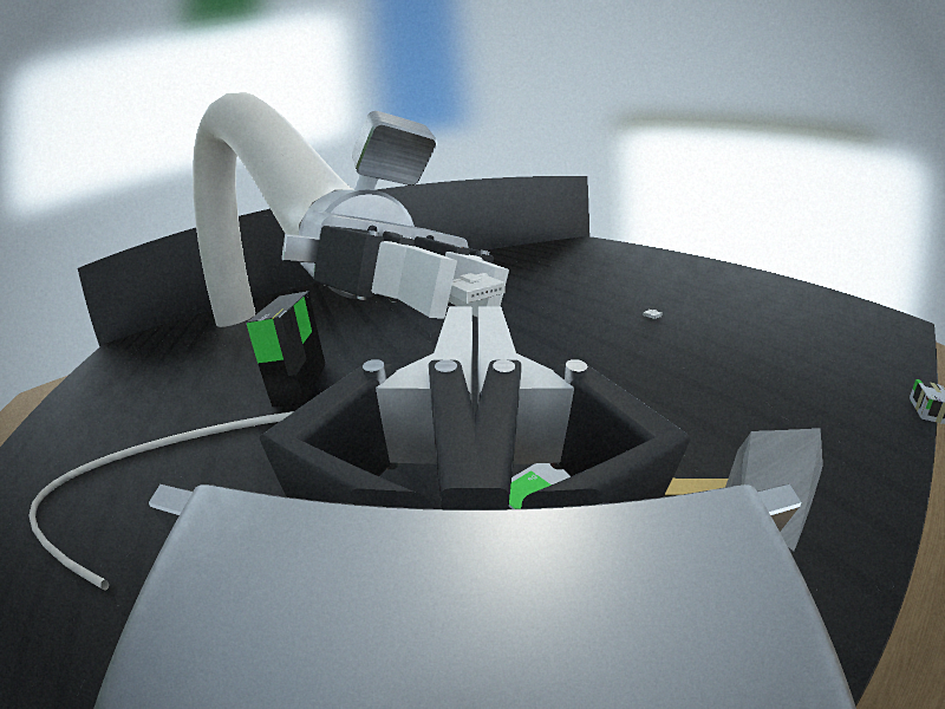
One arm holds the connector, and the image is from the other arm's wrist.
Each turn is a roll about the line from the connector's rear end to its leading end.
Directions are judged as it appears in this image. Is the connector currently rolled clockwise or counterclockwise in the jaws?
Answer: counterclockwise
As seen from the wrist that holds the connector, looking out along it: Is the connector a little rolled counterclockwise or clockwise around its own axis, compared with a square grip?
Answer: clockwise
